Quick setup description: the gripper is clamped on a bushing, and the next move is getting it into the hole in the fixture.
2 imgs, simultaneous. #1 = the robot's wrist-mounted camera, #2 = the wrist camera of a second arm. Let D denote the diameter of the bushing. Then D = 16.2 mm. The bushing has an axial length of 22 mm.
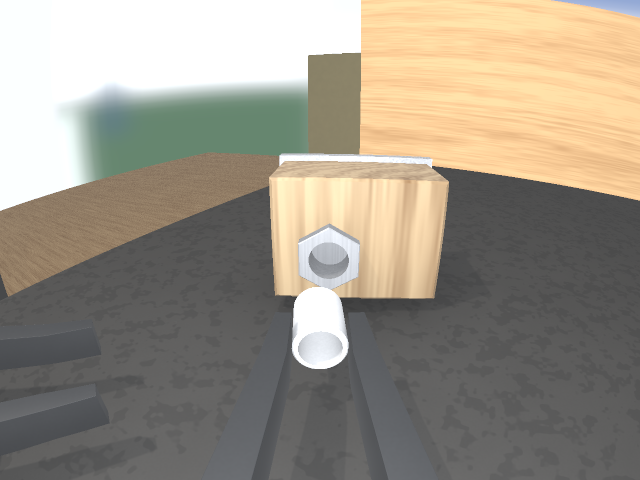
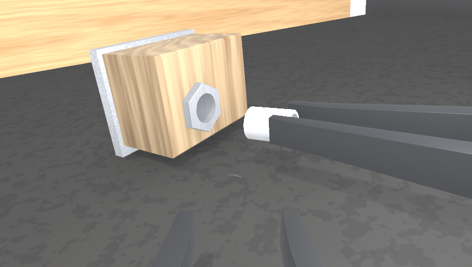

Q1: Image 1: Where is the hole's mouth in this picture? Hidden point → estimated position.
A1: x=328, y=261
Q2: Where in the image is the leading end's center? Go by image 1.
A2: x=317, y=308
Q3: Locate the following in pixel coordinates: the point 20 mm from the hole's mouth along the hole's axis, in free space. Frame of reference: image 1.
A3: x=326, y=284
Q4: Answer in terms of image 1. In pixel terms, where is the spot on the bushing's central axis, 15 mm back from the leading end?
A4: x=319, y=334
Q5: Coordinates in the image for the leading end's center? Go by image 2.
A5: x=251, y=122
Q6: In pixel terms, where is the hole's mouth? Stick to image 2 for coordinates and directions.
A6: x=206, y=108
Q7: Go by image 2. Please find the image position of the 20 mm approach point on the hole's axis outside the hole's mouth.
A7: x=236, y=112
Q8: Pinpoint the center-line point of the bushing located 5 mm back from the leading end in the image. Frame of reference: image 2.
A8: x=260, y=123
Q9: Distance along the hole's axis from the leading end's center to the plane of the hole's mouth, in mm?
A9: 31 mm
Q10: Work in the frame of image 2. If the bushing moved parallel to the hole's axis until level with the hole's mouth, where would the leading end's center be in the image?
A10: x=204, y=115
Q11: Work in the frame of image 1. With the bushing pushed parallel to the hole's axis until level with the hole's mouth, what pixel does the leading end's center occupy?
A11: x=322, y=268
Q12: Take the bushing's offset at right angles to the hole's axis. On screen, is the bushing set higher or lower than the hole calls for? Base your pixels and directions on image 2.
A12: lower
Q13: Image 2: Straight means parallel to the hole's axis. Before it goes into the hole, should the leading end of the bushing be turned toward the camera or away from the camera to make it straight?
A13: away
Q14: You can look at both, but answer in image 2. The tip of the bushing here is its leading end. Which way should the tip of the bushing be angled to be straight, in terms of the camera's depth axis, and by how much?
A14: Away from the camera, 5°
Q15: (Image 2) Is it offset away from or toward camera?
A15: Toward
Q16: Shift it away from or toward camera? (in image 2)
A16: Away
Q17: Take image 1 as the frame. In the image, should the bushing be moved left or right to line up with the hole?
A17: Right
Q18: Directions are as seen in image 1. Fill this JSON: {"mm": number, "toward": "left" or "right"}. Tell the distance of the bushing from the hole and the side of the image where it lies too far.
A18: {"mm": 2, "toward": "left"}
